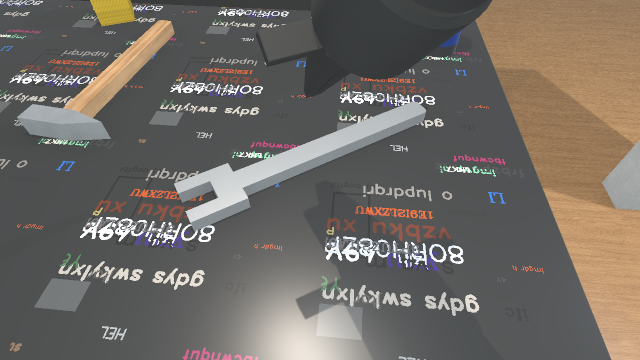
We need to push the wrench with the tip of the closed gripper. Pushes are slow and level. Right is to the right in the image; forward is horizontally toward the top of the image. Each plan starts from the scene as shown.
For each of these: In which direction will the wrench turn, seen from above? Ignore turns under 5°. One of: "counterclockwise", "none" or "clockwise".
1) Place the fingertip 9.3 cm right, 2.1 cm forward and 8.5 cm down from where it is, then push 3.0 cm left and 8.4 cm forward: counterclockwise
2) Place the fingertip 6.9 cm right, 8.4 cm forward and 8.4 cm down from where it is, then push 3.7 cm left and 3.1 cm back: none
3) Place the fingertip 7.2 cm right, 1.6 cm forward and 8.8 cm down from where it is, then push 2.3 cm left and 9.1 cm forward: counterclockwise
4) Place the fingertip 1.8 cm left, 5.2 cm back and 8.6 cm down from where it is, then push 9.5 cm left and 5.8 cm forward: clockwise
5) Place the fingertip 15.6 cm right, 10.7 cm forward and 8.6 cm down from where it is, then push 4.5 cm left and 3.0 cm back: none
